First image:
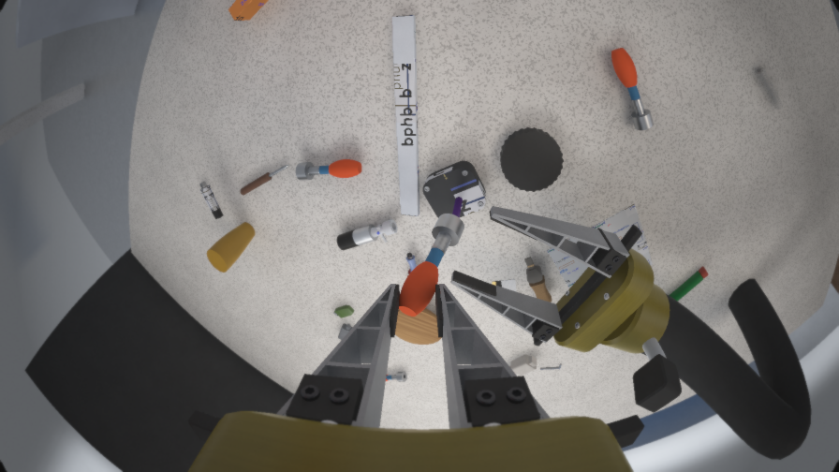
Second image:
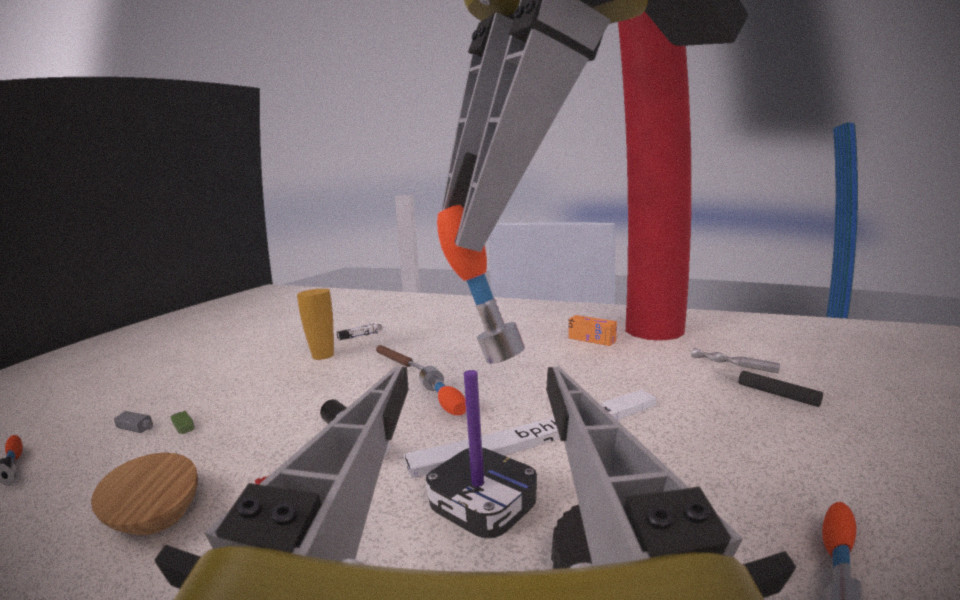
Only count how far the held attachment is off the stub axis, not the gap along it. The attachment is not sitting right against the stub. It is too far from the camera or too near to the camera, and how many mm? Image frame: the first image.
Too near to the camera, by 16 mm.
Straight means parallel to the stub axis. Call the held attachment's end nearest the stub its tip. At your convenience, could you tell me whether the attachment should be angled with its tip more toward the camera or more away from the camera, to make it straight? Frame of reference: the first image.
Away
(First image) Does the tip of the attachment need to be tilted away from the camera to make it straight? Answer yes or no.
yes
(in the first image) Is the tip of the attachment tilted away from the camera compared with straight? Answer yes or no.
no
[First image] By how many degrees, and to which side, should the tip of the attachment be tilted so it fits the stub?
11° to the left
